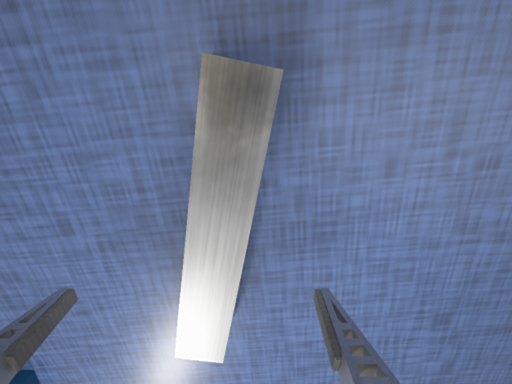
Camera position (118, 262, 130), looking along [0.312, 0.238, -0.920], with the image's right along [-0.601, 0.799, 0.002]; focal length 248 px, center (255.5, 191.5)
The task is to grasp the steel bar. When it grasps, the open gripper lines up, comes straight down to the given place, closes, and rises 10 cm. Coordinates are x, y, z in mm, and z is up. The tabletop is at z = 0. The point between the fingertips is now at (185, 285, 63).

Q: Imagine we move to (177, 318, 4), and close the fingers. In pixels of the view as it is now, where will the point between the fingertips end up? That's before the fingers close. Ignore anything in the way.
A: (271, 233)

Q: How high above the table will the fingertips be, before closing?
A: 4 mm

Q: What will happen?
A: A finger hits the steel bar on the way in.
